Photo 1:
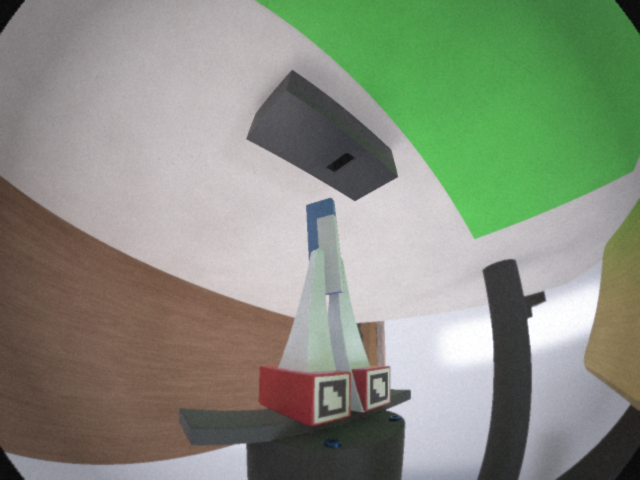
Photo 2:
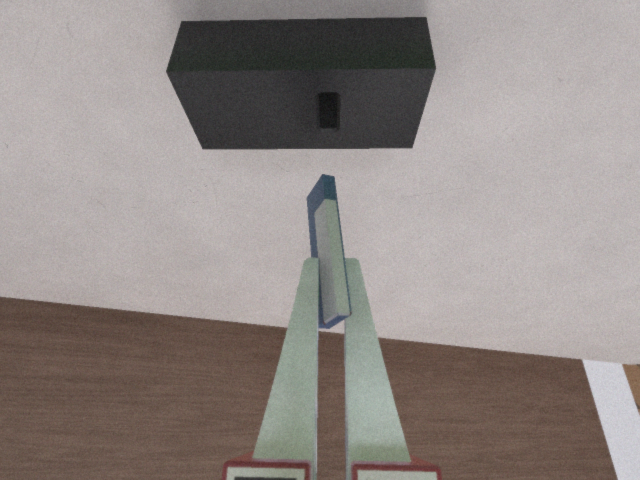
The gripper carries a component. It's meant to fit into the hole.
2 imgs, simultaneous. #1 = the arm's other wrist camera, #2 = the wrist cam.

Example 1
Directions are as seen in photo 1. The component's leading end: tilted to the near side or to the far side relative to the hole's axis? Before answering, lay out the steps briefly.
If it were straight, the component would be seen about 54° from end-on
It's seen about 57° from end-on
Its rear end leans 57 - 54 = 3° to the far side, so its leading end points to the near side
=> near side
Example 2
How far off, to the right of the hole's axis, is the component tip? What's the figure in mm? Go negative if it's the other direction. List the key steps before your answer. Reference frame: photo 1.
Leading end at (320, 202), hole at (340, 164)
Gap along the axis ≈ 20.3 mm
Pushed straight in, it lands at (320, 173)
Its miss has a component of 19.8 px left
Scale that way ≈ 1.84 px/mm
Offset = 19.8 / 1.84 = 10.8 mm
=> -10.8
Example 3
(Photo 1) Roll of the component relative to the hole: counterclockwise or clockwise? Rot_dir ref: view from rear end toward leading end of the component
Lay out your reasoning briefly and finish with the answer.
Across its leading end, its midline runs from (308, 206) to (332, 198)
Matched to the hole, that would run from (311, 208) to (329, 196)
So it's rolled about 25° clockwise
=> clockwise
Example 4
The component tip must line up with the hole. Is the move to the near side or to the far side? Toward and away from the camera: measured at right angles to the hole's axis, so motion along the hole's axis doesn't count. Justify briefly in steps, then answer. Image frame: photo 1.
Photo 1: leading end at (320, 202), hole at (340, 164)
Photo 2: leading end at (319, 186), hole at (328, 113)
Let g be the gap along the axis, d the offset away from photo 1's camera, and s the offset to the right in photo 1
s ≈ -10.8 mm
In photo 1 it looks 19.0 mm out along the axis: 0.7 g + 0.71 d + 0.04 s = 19.0
In photo 2 it looks -2.6 mm across the axis (right is positive): 0.7 d + 0.71 s = -2.6
Solving: g = 20.4 mm, d = 7.2 mm
=> near side
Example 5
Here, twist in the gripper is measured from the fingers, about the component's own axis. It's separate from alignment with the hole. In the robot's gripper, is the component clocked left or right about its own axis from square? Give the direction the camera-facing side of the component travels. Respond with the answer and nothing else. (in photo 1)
right
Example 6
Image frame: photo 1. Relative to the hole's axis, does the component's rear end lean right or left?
right
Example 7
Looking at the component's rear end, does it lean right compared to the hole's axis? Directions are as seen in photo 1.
yes
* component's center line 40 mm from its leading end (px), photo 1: (326, 279)
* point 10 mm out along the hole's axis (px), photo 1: (341, 177)
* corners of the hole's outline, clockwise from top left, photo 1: (326, 168), (347, 153), (354, 159), (334, 173)
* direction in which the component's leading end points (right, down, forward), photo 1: [-0.07, -0.91, 0.40]
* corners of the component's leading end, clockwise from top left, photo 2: (322, 173), (333, 175), (317, 198), (307, 196)
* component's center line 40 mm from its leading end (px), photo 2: (331, 299)
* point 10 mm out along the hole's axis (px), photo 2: (327, 136)
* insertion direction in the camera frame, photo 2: [0.02, -0.89, 0.45]
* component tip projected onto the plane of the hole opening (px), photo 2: (320, 140)
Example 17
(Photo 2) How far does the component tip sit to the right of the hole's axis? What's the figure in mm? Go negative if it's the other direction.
-2.4
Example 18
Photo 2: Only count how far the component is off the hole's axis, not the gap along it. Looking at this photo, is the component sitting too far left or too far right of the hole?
It's sitting too far left.
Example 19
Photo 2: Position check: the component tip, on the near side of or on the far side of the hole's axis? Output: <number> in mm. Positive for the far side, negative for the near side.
12.8
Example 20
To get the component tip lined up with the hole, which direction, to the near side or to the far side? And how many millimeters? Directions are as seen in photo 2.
near side, 12.8 mm
